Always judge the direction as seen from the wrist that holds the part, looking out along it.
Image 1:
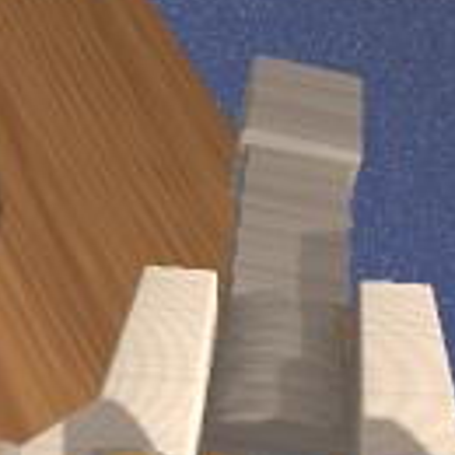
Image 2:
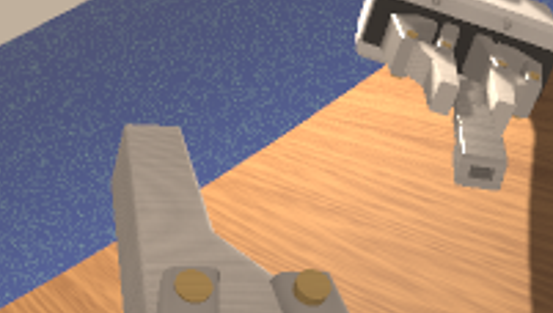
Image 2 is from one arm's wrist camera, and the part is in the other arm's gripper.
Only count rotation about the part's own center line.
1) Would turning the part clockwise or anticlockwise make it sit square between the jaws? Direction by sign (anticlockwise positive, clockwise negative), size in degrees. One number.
10

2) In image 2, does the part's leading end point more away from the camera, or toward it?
toward

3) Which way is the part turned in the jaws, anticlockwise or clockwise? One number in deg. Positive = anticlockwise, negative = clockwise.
-10
